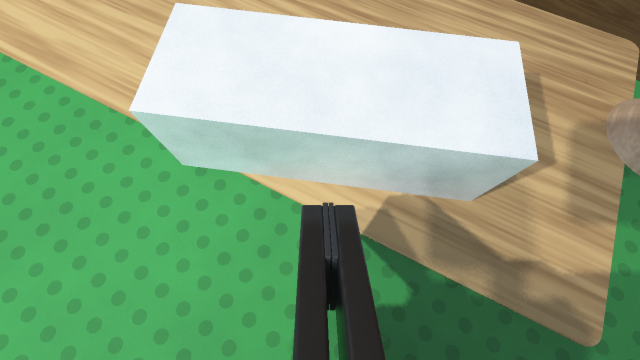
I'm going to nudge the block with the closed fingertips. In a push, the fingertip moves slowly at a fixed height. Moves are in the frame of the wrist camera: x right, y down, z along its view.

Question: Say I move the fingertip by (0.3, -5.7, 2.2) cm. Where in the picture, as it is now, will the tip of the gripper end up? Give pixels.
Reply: (333, 92)

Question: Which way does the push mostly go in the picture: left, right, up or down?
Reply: up

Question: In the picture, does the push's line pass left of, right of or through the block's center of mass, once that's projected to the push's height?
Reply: Through it

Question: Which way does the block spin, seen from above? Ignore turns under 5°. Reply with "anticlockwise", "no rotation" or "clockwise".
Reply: no rotation
